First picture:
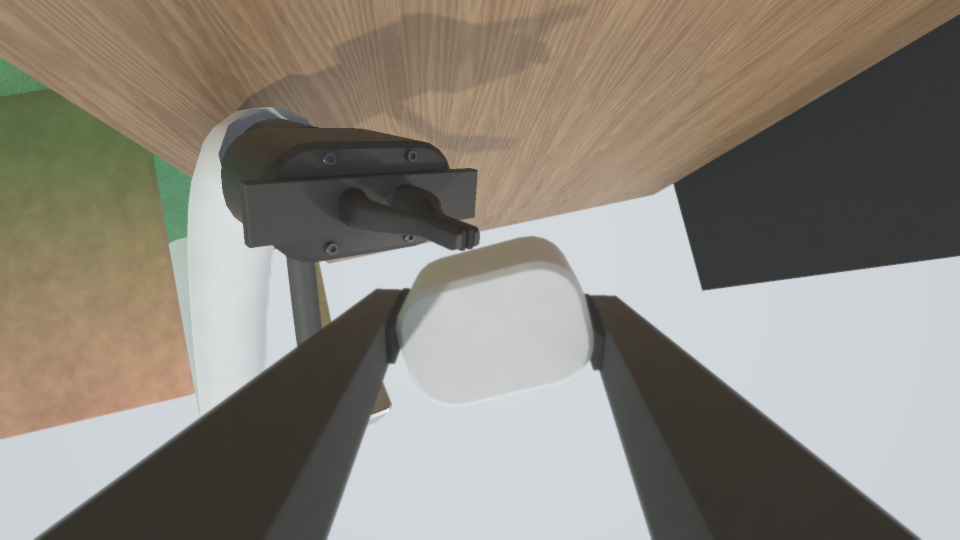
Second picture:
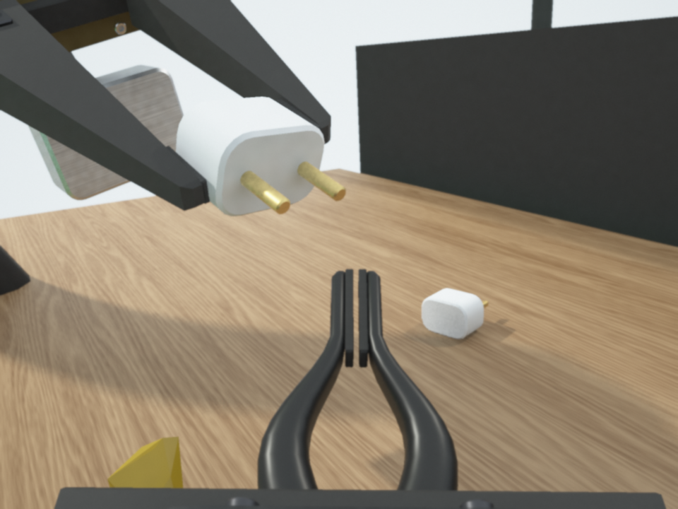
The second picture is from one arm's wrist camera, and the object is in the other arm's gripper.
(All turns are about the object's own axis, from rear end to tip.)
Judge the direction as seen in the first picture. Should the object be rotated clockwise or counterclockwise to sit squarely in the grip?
clockwise

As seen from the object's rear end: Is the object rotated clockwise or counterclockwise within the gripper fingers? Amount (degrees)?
counterclockwise, 16 deg
